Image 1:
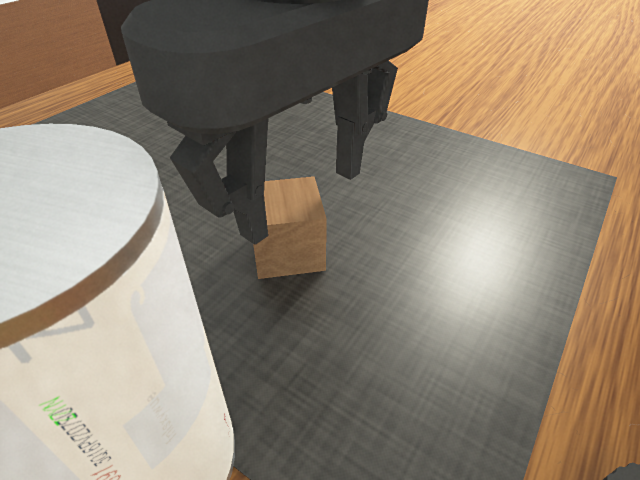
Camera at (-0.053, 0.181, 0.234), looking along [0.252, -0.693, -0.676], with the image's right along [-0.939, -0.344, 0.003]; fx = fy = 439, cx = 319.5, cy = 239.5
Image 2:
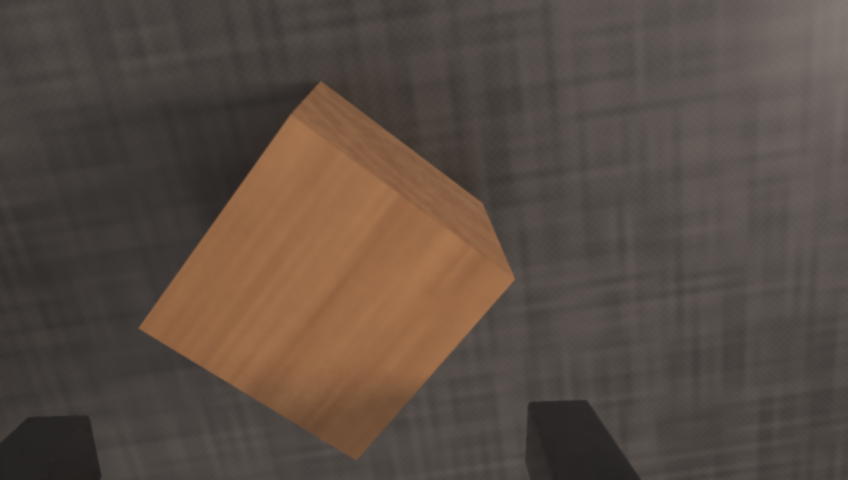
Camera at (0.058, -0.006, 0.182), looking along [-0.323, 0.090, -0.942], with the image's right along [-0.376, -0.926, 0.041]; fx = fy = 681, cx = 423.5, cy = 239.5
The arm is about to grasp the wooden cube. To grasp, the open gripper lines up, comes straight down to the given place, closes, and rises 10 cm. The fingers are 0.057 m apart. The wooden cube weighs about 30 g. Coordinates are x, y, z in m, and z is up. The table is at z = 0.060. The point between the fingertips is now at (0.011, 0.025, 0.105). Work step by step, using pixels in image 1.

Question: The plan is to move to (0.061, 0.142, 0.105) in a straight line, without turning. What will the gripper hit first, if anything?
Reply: Path of the gripper's tip: (304, 201) to (29, 375)
Height above the table: 0.045 m to 0.045 m
After 0.025 m, the body of the gripper hits the can at (105, 161).
Answer: The can
